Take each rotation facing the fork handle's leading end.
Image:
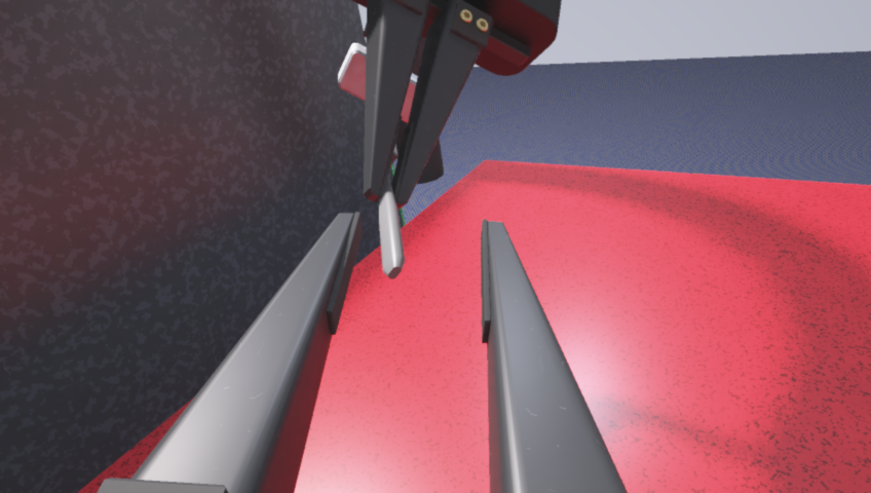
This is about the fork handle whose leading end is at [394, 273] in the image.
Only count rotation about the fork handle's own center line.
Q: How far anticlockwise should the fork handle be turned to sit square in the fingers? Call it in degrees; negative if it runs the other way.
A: 10
